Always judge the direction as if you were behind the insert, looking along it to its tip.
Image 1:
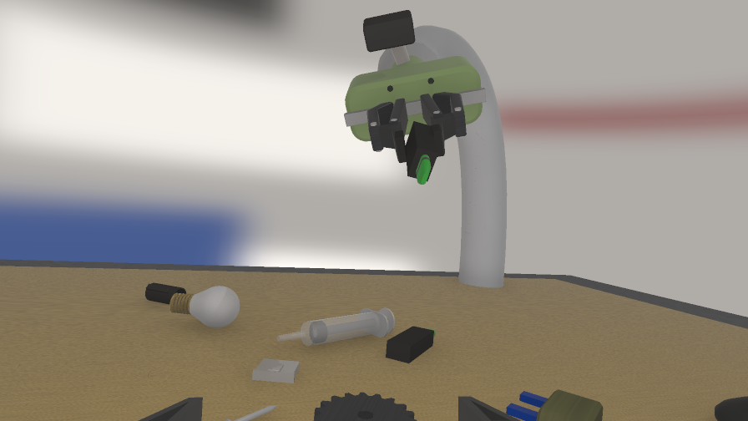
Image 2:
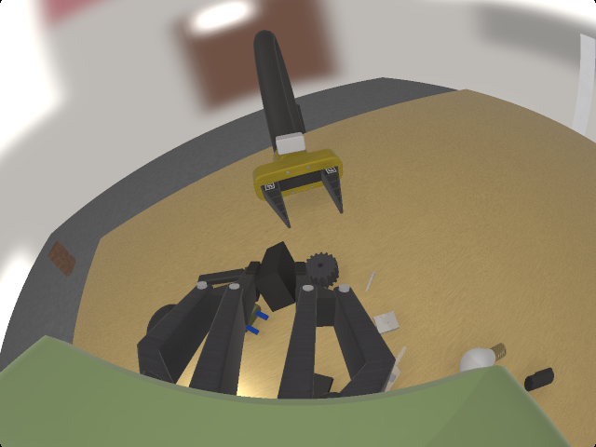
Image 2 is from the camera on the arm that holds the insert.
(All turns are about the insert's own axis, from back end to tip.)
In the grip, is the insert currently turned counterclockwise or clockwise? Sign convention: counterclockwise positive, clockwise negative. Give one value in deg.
27
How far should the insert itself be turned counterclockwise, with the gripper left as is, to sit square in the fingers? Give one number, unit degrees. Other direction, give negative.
-27
